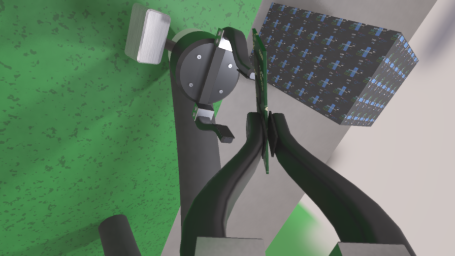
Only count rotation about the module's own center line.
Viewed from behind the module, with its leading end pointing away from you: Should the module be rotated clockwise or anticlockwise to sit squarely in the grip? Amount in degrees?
Clockwise, 9 deg

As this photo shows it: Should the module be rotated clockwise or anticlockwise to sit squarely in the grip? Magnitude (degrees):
Clockwise, 9 deg

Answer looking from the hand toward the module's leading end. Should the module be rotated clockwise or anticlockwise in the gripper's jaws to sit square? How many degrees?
Clockwise, 9 deg

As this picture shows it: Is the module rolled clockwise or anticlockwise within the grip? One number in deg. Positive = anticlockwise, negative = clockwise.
9

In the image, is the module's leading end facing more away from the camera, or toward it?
Away
